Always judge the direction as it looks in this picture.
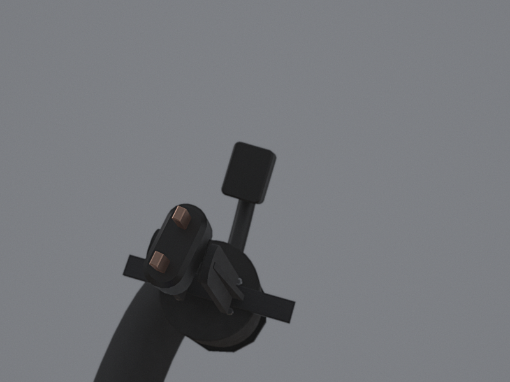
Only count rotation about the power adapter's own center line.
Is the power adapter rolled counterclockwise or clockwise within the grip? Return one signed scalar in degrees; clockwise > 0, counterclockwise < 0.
8
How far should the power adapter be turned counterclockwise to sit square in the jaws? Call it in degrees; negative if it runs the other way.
8
